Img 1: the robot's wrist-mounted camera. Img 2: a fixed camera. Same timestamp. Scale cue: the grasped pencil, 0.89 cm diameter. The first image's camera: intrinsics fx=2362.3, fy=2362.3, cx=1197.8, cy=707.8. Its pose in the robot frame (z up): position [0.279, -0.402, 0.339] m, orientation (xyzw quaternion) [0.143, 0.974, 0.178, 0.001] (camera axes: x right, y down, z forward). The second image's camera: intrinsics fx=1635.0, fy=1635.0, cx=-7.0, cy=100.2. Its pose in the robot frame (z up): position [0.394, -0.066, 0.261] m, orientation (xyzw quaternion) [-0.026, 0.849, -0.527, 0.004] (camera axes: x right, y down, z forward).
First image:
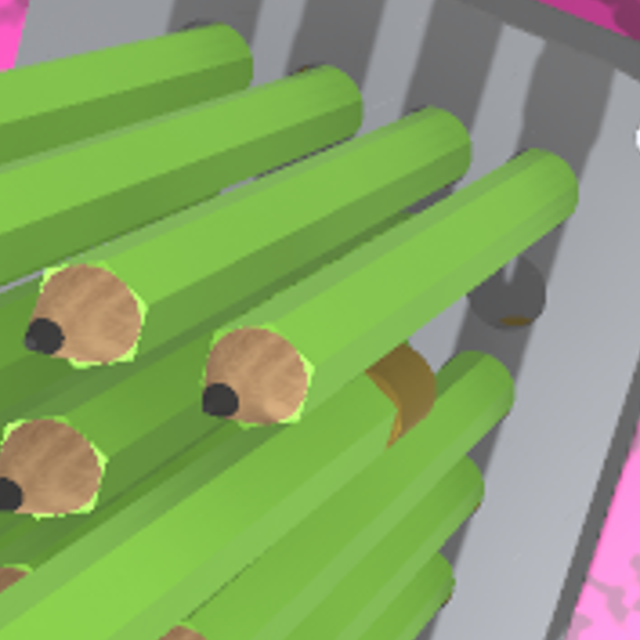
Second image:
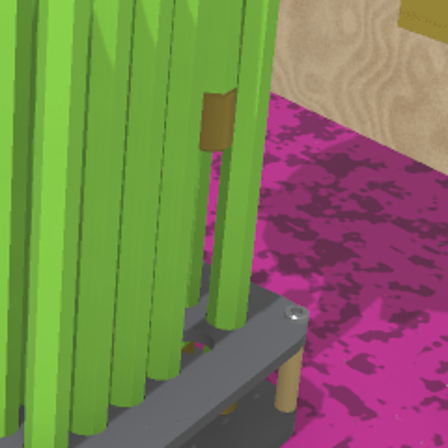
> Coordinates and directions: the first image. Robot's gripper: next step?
It's lined up and straight, so slide it straight in.
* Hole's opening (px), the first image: (506, 291)
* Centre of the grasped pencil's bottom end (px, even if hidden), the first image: (394, 382)
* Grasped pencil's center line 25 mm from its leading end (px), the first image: (313, 443)
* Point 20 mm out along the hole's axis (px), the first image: (466, 323)
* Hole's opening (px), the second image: (193, 341)
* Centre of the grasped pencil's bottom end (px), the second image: (211, 144)
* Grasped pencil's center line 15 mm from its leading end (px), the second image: (215, 80)
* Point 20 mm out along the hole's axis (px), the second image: (200, 265)
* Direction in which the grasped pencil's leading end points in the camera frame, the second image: [0.00, 0.90, 0.44]
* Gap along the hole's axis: 50.0 mm
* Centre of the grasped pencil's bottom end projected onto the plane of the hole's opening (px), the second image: (193, 342)
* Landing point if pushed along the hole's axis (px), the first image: (506, 292)
